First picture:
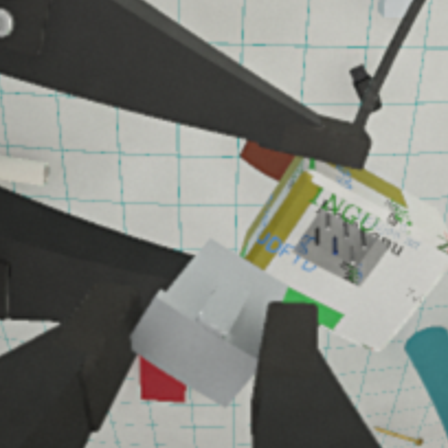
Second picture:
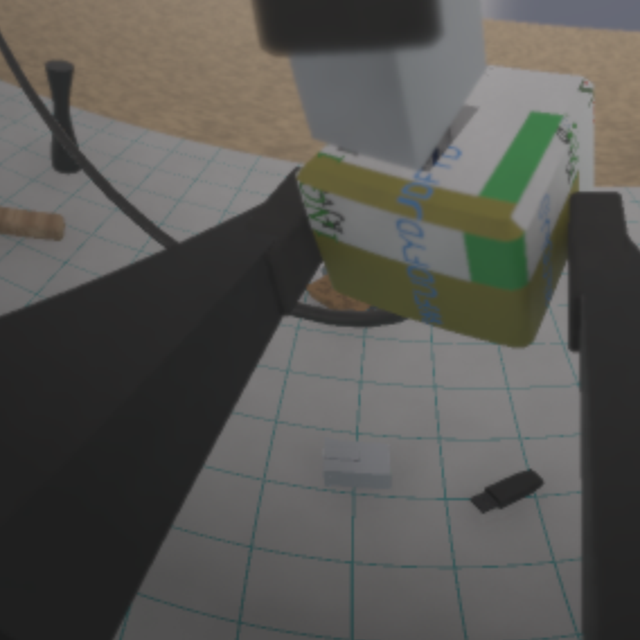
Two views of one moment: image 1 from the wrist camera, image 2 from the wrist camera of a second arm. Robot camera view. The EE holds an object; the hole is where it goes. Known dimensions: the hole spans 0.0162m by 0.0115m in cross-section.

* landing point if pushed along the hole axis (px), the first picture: (245, 245)
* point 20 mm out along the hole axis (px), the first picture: (344, 301)
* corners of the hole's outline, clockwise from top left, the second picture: (350, 151), (409, 94), (480, 107), (428, 172)
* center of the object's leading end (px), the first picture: (234, 283)
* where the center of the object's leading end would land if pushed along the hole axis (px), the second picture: (424, 221)
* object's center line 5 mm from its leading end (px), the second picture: (396, 63)
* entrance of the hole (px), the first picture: (341, 249)
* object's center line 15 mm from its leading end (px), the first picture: (208, 326)
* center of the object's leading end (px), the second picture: (404, 105)
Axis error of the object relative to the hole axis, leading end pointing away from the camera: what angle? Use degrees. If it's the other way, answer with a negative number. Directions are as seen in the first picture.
1
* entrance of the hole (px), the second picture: (418, 129)
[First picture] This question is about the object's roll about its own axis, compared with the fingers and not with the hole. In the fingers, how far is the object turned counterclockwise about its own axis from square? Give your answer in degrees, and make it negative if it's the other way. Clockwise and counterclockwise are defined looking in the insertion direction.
-29
